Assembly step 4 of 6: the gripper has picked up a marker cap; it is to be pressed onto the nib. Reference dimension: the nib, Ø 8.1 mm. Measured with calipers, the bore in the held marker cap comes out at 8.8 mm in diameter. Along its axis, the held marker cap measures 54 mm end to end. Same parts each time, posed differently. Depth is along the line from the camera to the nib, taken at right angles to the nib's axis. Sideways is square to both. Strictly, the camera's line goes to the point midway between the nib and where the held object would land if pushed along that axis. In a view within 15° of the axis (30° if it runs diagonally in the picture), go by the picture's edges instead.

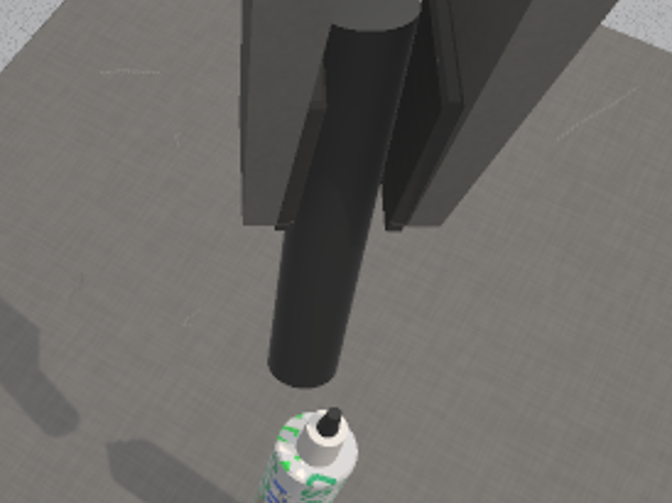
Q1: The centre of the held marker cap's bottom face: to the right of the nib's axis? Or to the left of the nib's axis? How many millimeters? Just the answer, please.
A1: left, 8.0 mm

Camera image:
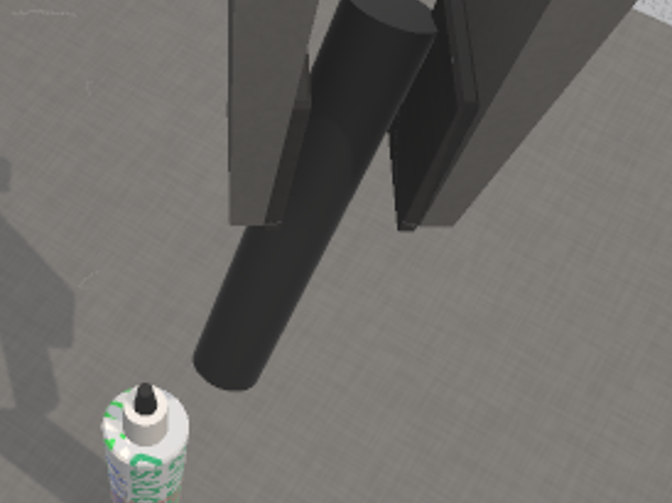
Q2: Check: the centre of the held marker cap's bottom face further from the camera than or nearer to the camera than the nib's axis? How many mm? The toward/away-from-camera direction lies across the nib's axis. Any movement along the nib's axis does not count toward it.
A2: further, 4.2 mm
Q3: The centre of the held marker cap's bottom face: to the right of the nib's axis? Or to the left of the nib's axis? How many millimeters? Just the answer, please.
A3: right, 12.1 mm

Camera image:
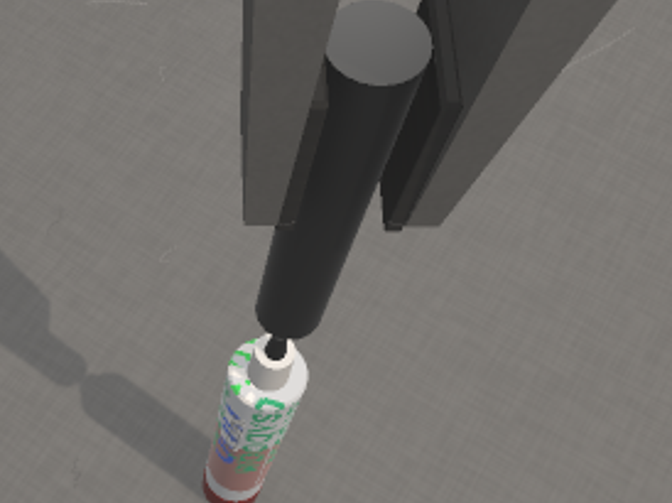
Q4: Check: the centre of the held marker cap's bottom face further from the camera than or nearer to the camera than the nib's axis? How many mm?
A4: 0.0 mm
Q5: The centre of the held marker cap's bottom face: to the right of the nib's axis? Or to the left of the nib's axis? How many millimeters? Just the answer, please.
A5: 0.0 mm

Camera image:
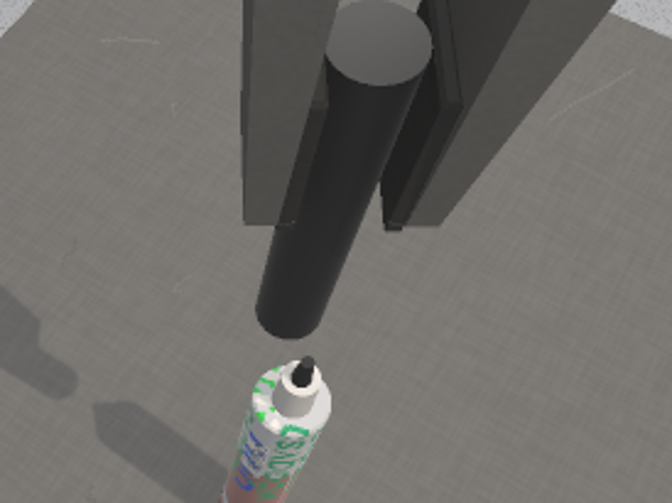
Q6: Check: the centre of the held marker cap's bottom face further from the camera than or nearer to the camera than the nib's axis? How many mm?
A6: further, 1.3 mm
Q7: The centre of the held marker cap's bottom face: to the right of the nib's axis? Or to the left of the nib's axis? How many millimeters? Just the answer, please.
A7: left, 6.0 mm

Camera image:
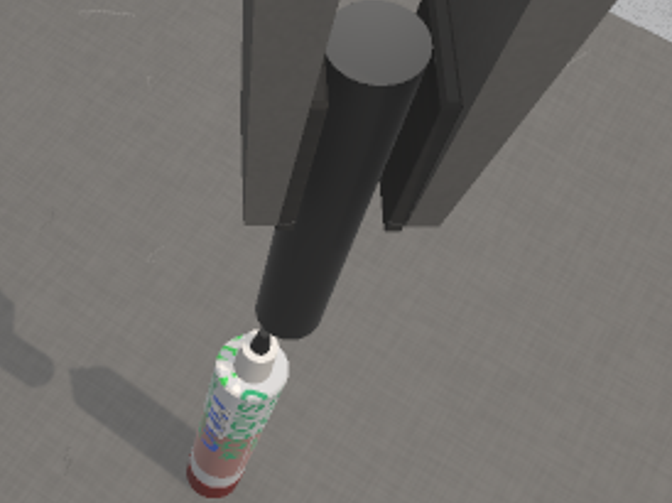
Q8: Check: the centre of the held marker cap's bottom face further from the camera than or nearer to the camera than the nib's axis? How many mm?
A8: nearer, 7.0 mm
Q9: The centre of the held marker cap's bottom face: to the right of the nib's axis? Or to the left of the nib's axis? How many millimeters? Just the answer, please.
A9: right, 2.4 mm

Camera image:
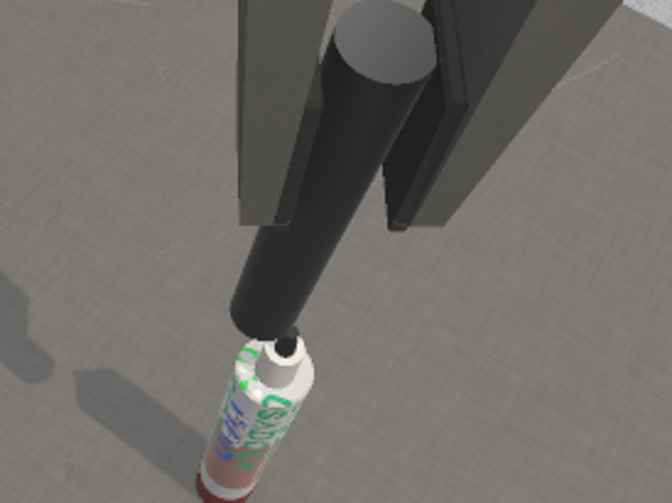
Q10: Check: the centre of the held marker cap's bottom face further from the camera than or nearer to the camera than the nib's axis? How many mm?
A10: nearer, 4.3 mm
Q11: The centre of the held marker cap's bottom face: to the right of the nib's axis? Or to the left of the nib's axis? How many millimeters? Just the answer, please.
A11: left, 5.9 mm

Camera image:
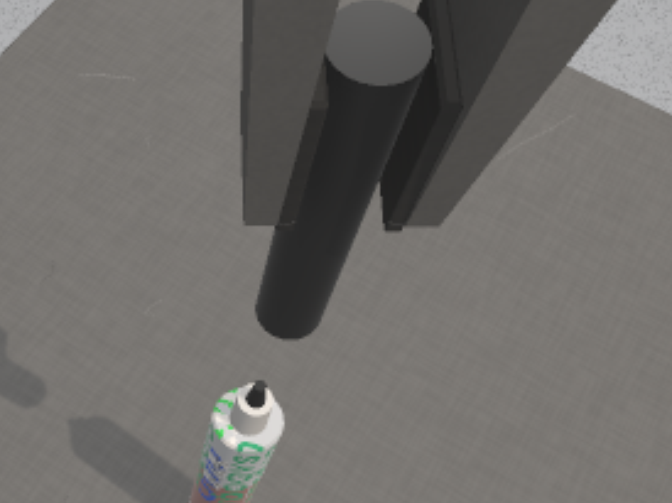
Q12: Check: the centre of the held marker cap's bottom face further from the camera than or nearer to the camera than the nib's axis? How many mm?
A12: nearer, 0.2 mm
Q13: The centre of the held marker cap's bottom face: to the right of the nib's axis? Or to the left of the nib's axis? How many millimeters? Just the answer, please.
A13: right, 0.1 mm

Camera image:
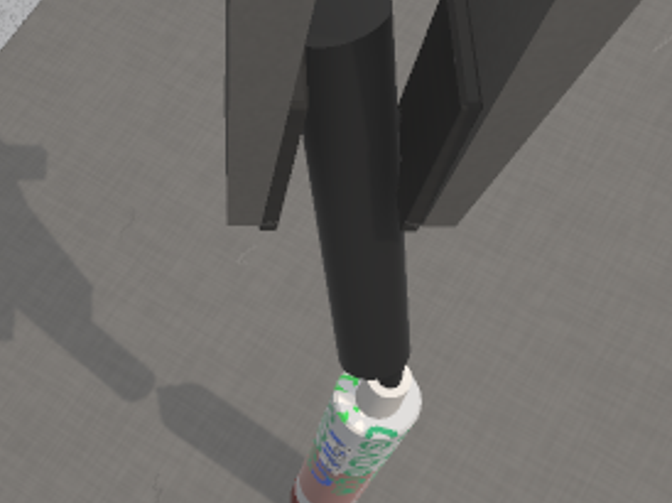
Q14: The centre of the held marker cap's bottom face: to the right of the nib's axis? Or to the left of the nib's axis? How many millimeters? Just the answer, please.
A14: left, 3.9 mm
